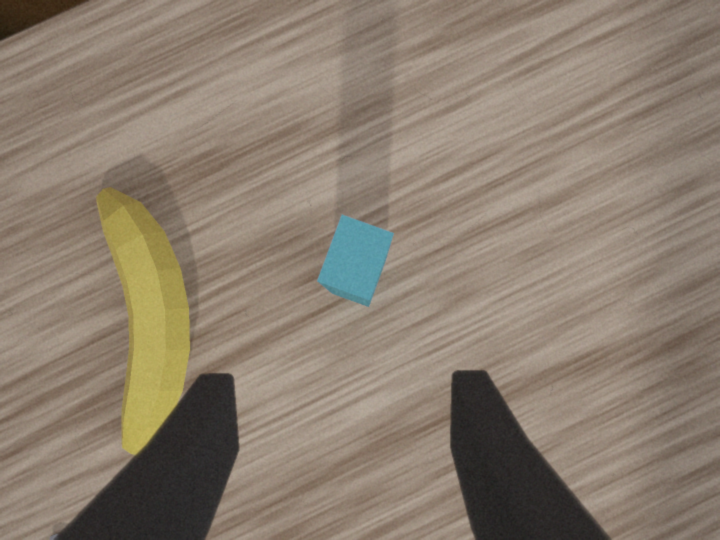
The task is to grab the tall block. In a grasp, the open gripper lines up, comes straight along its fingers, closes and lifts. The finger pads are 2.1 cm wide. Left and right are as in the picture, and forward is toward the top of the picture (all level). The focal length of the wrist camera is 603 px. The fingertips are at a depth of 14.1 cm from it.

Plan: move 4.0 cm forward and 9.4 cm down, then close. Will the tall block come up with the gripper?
Yes
